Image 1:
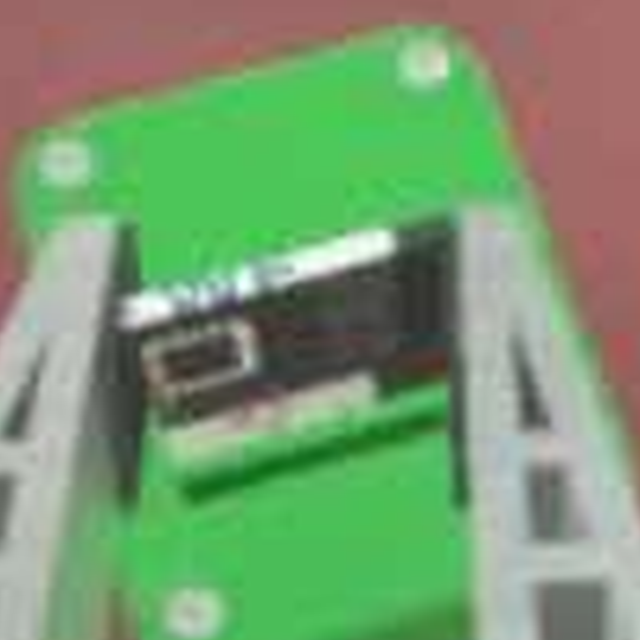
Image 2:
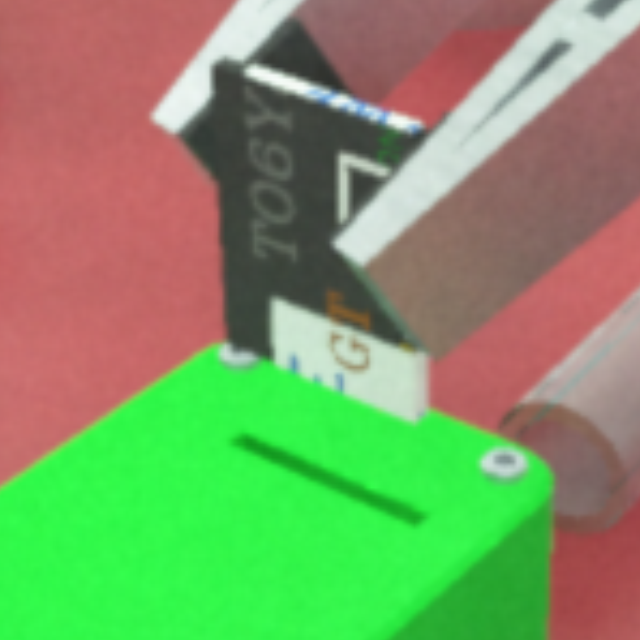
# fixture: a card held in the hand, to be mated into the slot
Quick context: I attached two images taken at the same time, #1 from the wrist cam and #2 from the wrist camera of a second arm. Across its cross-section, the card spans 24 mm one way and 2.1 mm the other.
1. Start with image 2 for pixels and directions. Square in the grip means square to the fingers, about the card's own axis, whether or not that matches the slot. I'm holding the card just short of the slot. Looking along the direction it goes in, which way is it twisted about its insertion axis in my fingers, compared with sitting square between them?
Counterclockwise

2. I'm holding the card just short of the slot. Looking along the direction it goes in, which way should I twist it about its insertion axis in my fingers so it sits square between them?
Clockwise
